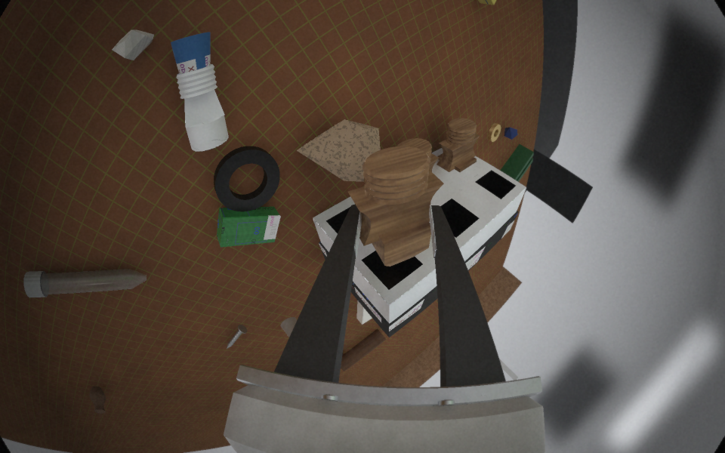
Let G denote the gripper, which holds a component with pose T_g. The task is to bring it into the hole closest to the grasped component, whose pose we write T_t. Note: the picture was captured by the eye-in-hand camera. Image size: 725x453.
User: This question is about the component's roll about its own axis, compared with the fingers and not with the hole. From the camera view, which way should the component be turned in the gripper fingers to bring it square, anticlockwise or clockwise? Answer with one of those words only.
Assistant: clockwise
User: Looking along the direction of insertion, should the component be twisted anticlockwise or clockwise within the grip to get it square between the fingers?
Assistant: clockwise
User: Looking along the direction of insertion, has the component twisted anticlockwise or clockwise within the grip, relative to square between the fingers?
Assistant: anticlockwise
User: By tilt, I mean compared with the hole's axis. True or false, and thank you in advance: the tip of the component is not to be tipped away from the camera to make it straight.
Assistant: False
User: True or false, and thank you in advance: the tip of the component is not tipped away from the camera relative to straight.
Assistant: True
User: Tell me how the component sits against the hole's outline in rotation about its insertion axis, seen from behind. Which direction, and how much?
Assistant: Clockwise, 13.8 degrees
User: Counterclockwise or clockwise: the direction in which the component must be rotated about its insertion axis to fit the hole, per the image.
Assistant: counterclockwise
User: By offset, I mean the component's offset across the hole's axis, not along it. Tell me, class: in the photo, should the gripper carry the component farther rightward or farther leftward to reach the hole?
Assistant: It should carry it farther leftward.
